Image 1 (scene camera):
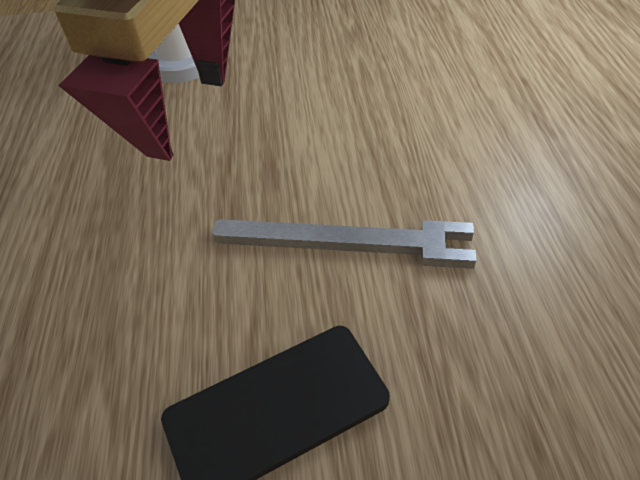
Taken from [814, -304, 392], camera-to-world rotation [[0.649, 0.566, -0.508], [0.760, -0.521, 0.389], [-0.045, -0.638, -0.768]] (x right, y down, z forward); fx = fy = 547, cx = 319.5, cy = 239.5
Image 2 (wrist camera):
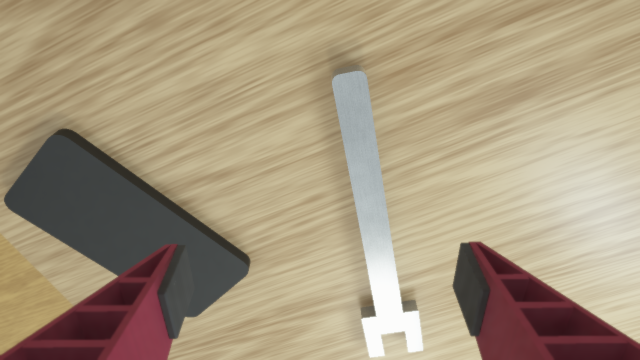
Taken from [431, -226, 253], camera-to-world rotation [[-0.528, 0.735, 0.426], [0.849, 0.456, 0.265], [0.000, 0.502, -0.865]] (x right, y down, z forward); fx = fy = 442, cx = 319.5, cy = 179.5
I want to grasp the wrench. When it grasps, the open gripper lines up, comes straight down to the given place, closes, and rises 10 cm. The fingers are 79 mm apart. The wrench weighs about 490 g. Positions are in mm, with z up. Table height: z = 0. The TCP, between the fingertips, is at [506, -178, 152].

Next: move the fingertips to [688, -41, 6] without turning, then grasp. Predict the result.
A finger catches its edge, and pushes it aside.

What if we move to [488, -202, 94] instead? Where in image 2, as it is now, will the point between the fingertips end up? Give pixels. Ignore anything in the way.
[295, 109]

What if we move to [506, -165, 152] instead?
[359, 283]

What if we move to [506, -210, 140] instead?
[234, 196]

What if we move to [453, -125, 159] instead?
[598, 233]
